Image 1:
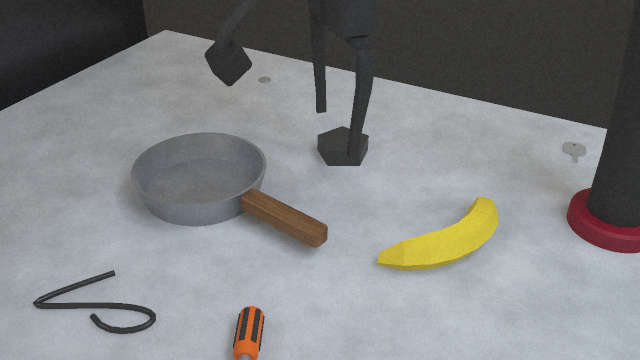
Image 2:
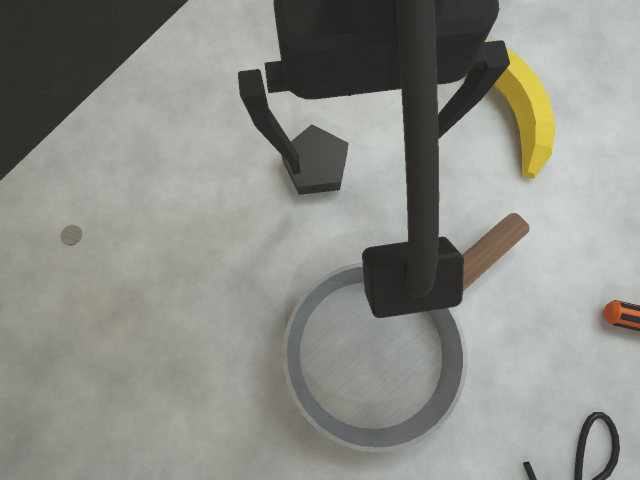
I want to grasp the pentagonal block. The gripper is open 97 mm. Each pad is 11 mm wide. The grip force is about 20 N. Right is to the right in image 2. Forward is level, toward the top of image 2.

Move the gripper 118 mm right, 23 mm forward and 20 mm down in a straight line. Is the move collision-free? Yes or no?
Yes
